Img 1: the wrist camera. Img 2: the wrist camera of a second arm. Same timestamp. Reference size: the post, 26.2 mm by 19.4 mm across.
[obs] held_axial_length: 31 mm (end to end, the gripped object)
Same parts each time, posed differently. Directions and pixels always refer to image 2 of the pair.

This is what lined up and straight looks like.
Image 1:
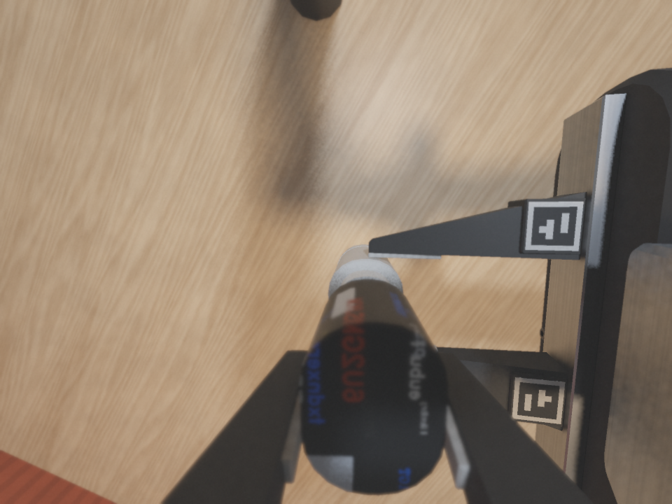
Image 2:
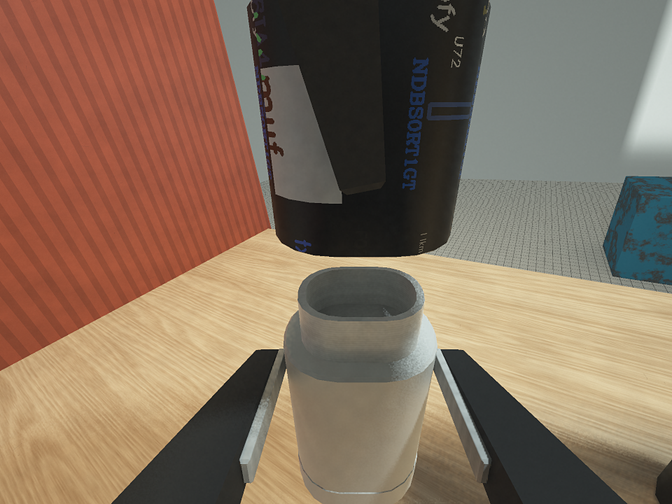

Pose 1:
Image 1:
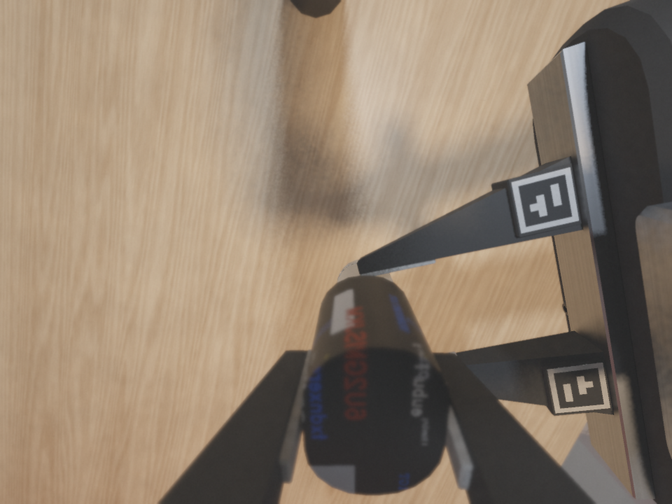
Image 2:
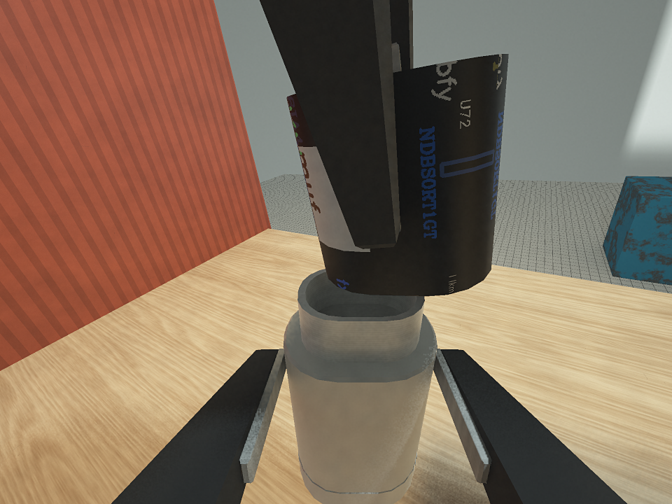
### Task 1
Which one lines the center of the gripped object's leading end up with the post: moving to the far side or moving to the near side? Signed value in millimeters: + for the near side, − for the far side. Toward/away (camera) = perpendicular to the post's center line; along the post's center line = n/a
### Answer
1.2
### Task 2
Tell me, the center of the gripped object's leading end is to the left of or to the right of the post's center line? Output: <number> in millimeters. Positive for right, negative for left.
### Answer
8.4
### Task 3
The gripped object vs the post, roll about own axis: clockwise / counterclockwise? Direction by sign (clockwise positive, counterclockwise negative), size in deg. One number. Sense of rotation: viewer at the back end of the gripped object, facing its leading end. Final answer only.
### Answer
15
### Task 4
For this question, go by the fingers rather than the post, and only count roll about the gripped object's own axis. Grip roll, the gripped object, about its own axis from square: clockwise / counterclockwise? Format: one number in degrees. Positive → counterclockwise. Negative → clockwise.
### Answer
0
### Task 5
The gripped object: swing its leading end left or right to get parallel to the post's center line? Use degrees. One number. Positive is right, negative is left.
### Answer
-9
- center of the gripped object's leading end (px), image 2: [403, 259]
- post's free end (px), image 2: [360, 290]
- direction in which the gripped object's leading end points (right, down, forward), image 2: [0.16, 0.88, 0.45]

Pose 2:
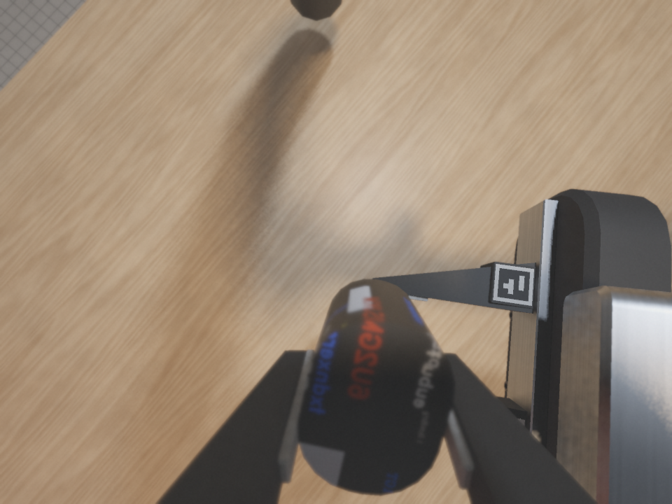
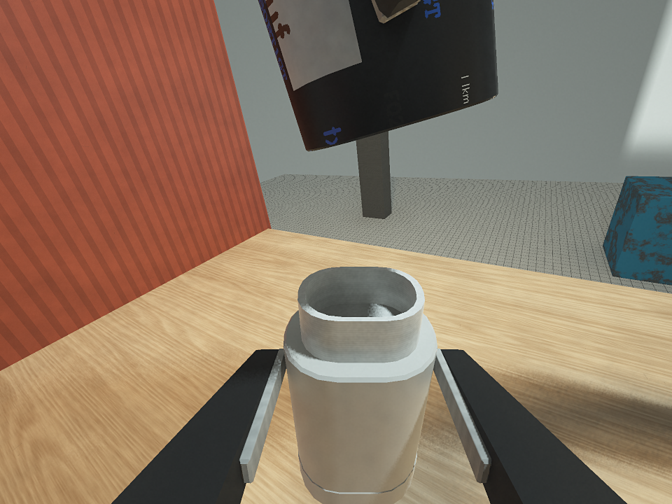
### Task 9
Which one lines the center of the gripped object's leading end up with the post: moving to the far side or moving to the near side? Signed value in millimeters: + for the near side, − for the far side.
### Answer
3.9
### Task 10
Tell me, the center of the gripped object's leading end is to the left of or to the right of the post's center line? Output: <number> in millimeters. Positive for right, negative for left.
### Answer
5.0
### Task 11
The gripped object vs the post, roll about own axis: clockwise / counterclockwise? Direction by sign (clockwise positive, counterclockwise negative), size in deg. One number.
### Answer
3
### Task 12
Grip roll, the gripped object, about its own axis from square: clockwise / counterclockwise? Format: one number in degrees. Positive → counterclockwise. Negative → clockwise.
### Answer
-12
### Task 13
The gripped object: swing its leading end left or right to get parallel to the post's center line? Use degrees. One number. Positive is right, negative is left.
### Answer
-16
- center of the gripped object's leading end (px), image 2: [394, 124]
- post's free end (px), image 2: [360, 290]
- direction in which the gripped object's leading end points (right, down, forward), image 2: [0.27, 0.88, 0.40]

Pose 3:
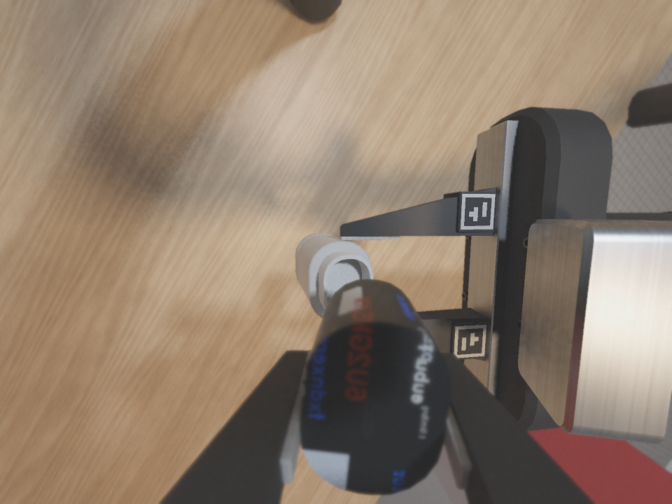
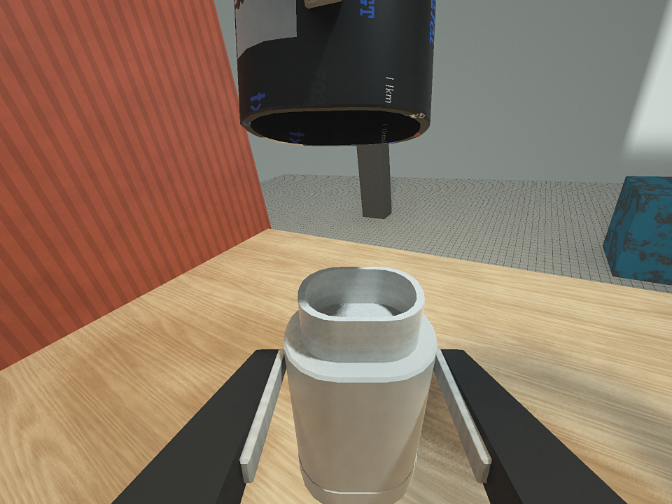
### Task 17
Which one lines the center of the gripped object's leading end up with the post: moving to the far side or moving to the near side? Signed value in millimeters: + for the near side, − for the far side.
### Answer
3.6
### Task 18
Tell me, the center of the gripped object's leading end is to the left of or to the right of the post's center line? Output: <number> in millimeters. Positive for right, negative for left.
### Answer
-4.7
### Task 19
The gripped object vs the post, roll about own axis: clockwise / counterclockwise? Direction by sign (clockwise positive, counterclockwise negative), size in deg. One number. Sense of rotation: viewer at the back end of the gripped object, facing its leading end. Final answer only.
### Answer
5
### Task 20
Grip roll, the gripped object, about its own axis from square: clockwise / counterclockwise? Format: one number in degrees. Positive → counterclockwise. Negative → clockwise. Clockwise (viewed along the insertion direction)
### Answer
-5
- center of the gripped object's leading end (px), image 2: [336, 131]
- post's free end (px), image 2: [360, 290]
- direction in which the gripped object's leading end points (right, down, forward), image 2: [-0.01, 0.99, 0.15]

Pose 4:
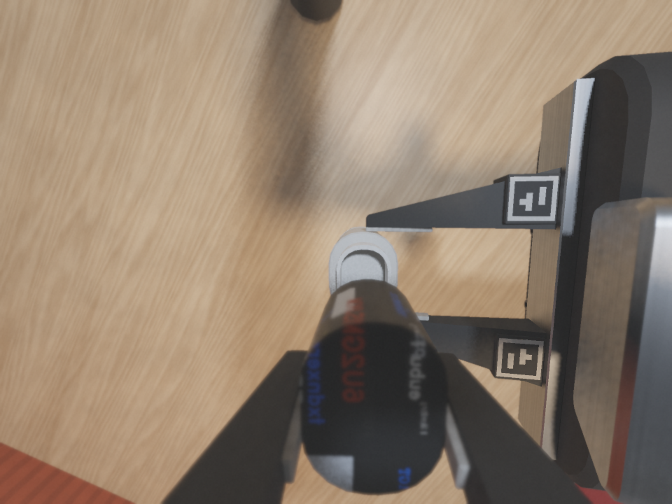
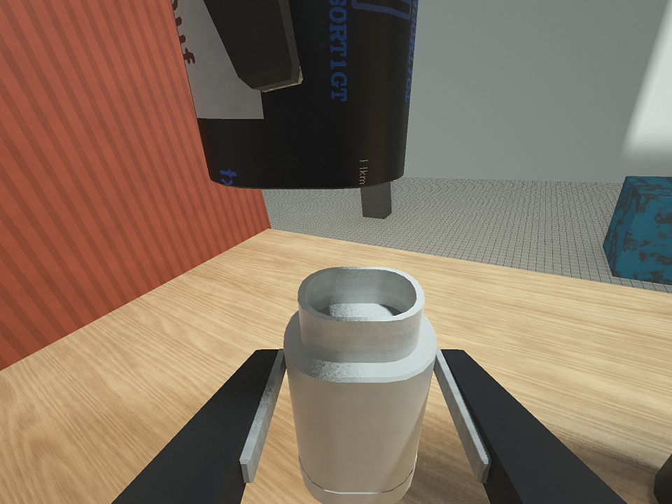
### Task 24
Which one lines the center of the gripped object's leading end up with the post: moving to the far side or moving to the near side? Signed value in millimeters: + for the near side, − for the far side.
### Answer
-0.1
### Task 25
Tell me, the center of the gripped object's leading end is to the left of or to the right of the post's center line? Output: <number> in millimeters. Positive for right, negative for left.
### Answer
-9.1
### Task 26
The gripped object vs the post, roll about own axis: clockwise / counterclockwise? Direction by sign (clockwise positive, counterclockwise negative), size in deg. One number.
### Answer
0
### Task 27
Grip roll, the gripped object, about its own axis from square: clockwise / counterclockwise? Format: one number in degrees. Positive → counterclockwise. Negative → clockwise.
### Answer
0
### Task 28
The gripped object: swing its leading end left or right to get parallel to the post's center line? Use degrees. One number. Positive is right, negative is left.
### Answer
0
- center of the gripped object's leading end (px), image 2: [309, 171]
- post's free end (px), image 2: [360, 290]
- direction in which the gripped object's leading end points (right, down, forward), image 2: [0.00, 0.89, 0.45]
